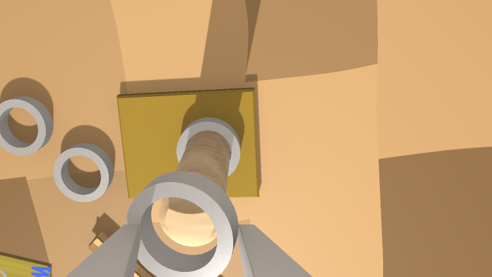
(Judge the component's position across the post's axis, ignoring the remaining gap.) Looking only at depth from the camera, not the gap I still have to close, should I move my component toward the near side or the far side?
Toward the far side.
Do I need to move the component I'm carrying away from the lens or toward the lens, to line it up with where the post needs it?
I need to move it away from the lens.
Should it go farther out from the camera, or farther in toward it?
Farther out from the camera, 4.0 mm.
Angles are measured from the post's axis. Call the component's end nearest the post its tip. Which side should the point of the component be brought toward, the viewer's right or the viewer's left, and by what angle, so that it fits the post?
The viewer's left, 9°
